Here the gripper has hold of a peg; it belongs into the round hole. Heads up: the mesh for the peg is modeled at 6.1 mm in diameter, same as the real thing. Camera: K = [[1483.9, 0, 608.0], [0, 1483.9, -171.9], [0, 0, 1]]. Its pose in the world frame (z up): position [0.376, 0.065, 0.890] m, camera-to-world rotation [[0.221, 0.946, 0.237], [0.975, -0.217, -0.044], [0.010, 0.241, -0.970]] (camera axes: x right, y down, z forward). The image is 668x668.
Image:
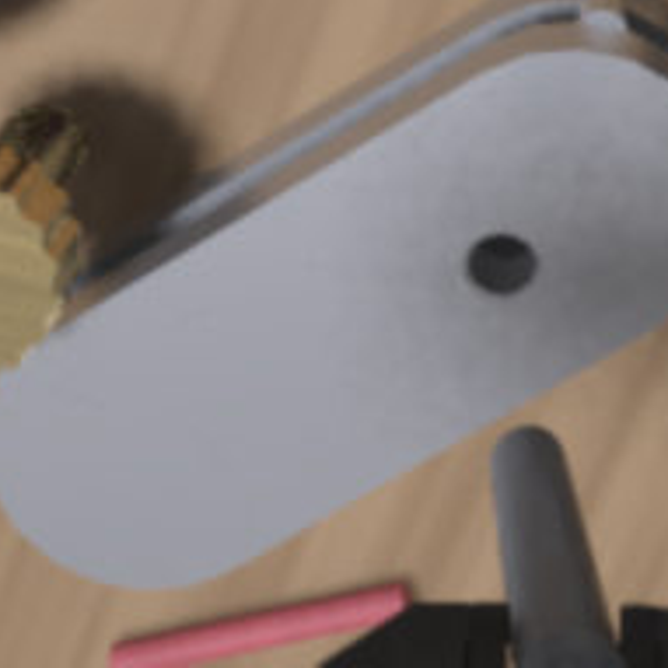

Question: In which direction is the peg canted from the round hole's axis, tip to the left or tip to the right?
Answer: Left

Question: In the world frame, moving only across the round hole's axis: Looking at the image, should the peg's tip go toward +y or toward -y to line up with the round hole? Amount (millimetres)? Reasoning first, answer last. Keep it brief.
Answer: Move to the right ≈ -3.9 mm, along [0.31, 0.95, 0.00]
Move further from the camera ≈ 4.1 mm, along [0.95, -0.31, 0.00]
y: -3.9 × 0.95 + 4.1 × -0.31 = -5.0 mm
=> 5.0 mm -y

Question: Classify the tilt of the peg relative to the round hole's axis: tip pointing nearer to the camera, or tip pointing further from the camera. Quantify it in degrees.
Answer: 20 degrees further

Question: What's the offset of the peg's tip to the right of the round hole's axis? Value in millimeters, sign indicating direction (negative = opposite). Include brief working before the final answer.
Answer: Tip at (527, 461), round hole at (501, 267)
Gap along the axis ≈ 35.3 mm
Pushed straight in, it lands at (542, 235)
Its miss has a component of 37.8 px to the right
Scale that way ≈ 9.76 px/mm
Offset = 37.8 / 9.76 = 3.9 mm
=> 3.9

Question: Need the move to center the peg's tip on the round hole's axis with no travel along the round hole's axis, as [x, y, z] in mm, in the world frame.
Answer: [2.7, -5.0, 0.0]

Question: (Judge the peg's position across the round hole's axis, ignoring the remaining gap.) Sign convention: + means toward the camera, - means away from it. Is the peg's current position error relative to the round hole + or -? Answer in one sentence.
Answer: The error is +.

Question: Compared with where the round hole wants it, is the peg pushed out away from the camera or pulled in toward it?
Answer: Pulled in

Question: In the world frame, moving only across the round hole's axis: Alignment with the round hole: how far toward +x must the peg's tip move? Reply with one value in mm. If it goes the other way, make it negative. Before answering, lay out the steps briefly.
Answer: Move to the right ≈ -3.9 mm, along [0.31, 0.95, 0.00]
Move further from the camera ≈ 4.1 mm, along [0.95, -0.31, 0.00]
x: -3.9 × 0.31 + 4.1 × 0.95 = 2.7 mm
=> 2.7

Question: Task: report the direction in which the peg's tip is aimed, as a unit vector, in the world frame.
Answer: [0.30, -0.18, -0.94]

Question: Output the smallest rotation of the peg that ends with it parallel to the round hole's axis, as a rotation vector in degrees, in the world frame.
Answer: [11, 18, 0]
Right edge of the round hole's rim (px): (535, 270)
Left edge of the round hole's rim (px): (467, 265)
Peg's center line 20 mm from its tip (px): (546, 559)
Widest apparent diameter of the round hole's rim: 67 px
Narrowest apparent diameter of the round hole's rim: 60 px
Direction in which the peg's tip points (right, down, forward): [-0.12, 0.10, 0.99]
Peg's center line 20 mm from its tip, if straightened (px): (514, 660)
